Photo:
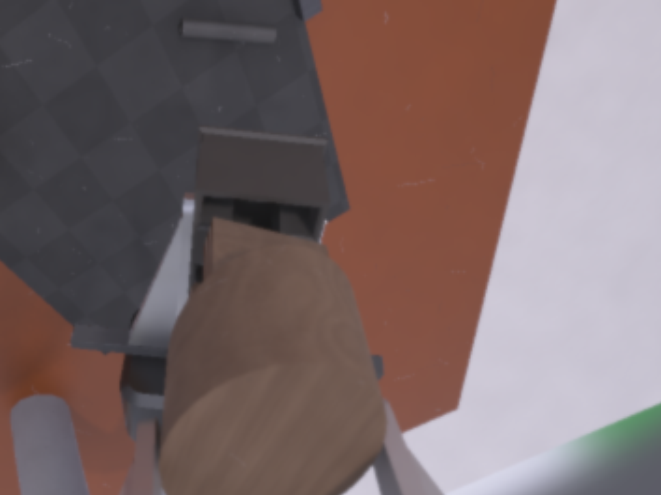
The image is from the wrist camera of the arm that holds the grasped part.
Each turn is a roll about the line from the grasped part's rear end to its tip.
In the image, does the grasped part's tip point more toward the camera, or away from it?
away
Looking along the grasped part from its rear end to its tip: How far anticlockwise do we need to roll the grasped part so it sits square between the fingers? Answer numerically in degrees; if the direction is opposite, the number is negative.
+20
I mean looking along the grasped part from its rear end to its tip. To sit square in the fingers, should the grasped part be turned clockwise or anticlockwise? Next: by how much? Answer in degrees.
anticlockwise, 20°
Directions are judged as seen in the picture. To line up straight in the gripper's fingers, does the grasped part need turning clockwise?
no
